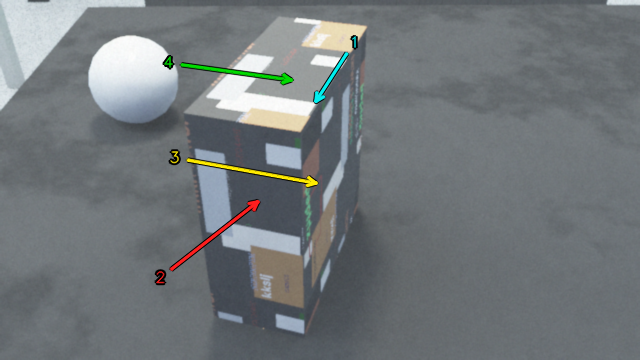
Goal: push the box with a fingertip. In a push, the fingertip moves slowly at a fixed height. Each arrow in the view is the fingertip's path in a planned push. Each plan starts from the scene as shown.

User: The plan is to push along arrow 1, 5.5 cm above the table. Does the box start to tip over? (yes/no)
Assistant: no

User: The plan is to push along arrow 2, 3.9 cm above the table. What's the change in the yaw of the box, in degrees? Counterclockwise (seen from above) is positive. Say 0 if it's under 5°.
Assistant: 0
